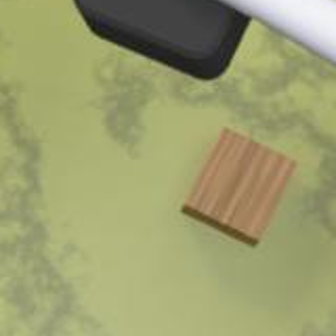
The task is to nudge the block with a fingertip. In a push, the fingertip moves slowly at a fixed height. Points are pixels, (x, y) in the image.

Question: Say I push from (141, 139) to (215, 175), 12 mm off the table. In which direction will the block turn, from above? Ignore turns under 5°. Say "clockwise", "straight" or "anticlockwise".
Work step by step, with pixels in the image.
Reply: In the image, it goes mostly right.
The center of mass is at (238, 187).
The push's line passes through the center of mass.
Pushing right, through the center of mass, slides it with almost no turn.
Answer: straight
